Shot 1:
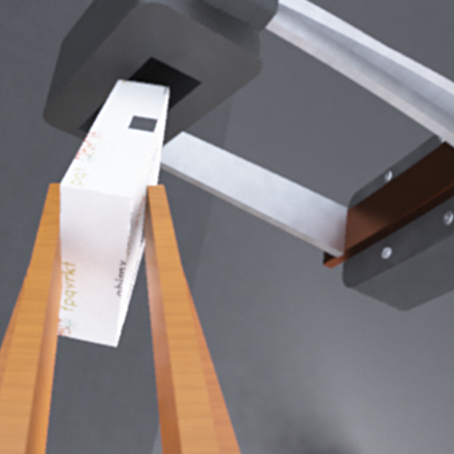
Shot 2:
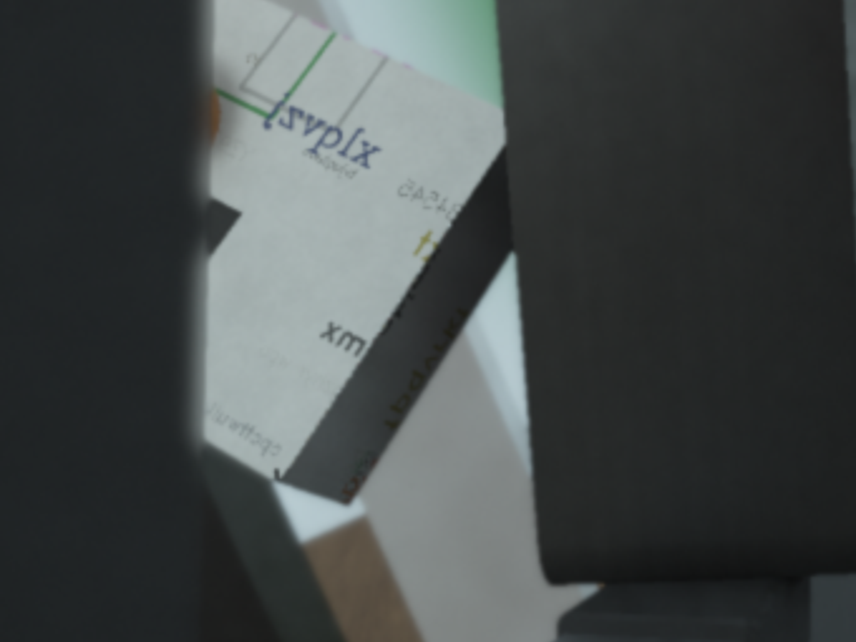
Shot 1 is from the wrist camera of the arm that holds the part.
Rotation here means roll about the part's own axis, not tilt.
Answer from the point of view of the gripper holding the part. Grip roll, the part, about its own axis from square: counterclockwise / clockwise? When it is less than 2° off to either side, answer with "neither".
Clockwise

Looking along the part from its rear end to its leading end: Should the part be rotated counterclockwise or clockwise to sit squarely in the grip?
Counterclockwise
